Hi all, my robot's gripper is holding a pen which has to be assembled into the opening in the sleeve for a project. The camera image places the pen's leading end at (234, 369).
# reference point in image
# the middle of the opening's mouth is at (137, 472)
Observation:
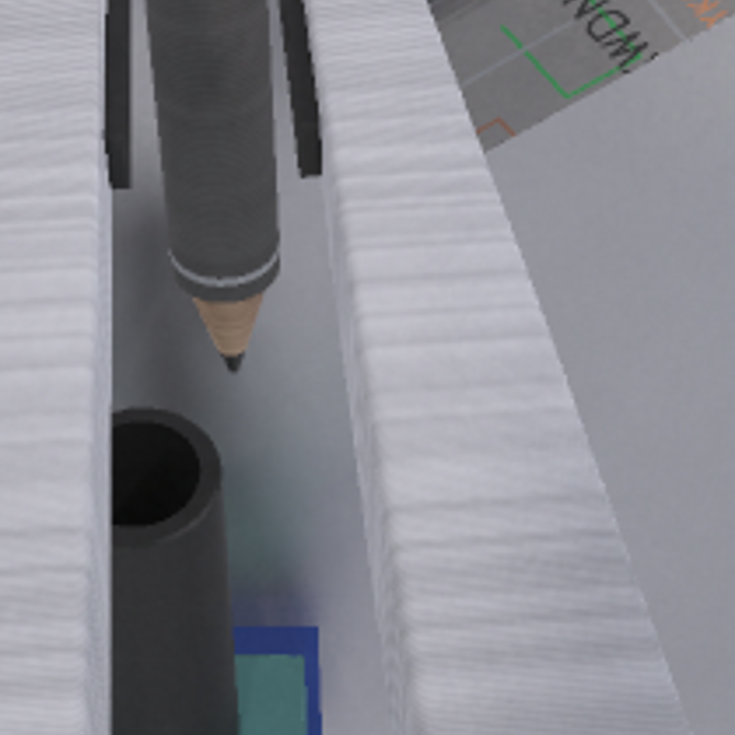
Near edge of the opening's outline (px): (140, 526)
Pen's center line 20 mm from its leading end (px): (223, 230)
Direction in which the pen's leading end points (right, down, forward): [0.06, 0.81, 0.59]
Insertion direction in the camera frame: [0.05, 0.79, 0.61]
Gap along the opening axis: 10 mm
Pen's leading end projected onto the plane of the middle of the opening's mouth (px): (237, 431)
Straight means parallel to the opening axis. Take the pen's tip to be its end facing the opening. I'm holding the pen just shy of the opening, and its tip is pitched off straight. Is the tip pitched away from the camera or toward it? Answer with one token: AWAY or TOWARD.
TOWARD
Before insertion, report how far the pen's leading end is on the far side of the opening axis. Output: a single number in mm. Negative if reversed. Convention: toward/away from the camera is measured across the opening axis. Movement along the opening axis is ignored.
4
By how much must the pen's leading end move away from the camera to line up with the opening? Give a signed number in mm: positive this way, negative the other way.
-4
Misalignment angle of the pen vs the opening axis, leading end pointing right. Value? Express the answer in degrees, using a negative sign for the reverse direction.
1
